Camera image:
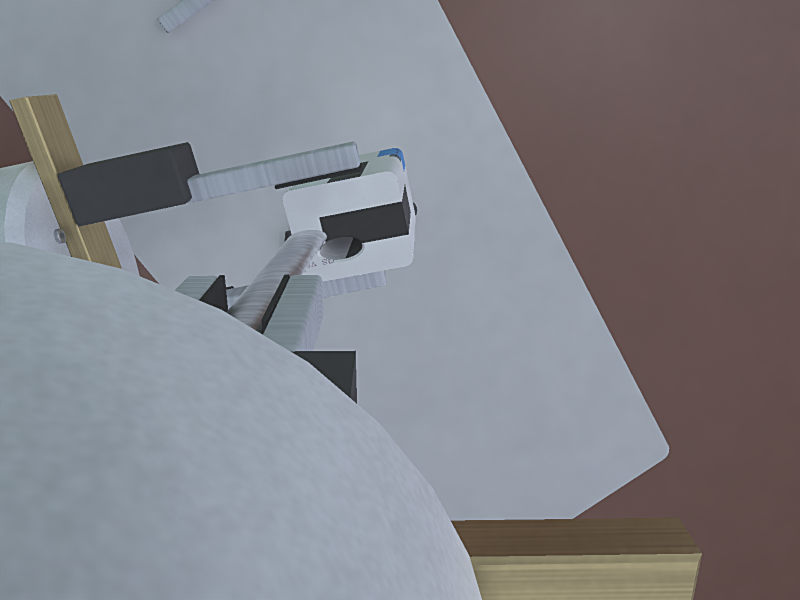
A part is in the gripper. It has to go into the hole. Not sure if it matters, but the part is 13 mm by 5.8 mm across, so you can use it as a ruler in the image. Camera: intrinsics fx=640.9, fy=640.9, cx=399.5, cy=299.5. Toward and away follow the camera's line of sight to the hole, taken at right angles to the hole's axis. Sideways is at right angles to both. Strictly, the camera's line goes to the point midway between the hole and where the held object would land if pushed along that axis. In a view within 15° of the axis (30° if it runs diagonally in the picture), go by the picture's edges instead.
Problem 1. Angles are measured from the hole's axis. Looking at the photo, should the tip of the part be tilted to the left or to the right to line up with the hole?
To the left.

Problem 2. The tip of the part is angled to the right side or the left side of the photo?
It is angled to the right side.

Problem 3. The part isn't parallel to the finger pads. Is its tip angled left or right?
Right

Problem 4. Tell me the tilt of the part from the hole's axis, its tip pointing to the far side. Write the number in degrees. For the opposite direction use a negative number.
-5

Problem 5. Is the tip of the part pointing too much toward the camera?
Yes

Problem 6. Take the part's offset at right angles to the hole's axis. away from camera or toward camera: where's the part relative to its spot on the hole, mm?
toward camera, 2.6 mm

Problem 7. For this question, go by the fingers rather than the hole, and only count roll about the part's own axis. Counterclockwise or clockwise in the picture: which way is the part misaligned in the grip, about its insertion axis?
counterclockwise

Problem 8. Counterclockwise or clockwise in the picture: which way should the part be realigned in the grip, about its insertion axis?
clockwise
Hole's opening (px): (340, 249)
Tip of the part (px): (306, 239)
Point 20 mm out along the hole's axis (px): (332, 267)
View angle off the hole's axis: 18°
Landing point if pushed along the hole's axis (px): (315, 226)
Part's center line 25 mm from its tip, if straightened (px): (290, 264)
